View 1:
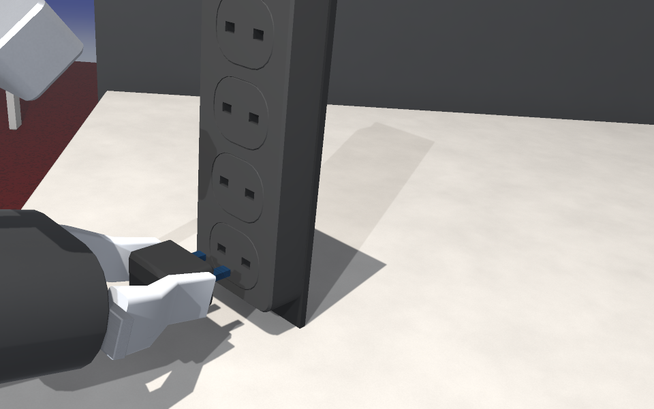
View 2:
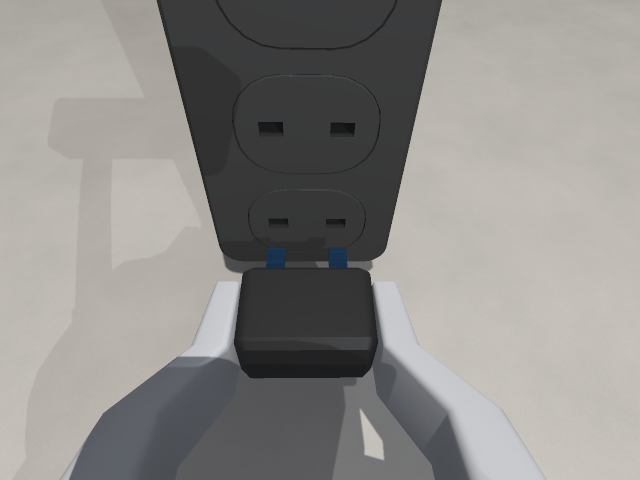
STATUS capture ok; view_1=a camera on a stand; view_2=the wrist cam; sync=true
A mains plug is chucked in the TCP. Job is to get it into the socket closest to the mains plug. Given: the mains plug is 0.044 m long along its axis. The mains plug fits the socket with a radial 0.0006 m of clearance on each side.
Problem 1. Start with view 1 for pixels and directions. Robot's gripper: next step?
It's lined up and straight, so push it straight in.
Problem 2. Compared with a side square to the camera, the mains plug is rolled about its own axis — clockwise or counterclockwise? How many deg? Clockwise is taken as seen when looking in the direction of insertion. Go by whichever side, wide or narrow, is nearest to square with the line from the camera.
clockwise, 35°
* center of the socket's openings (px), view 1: (233, 256)
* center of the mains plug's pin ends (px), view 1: (215, 262)
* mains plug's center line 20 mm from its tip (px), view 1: (185, 273)
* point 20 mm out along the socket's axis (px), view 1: (205, 266)
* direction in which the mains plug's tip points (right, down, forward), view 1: [0.68, -0.23, 0.69]
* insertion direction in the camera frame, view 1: [0.68, -0.23, 0.69]
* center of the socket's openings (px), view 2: (307, 223)
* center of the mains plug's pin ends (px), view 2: (307, 250)
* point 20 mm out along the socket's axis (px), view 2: (306, 265)
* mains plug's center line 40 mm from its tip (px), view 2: (306, 353)
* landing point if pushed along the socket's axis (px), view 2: (307, 223)
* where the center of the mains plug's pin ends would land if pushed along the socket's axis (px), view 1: (233, 256)
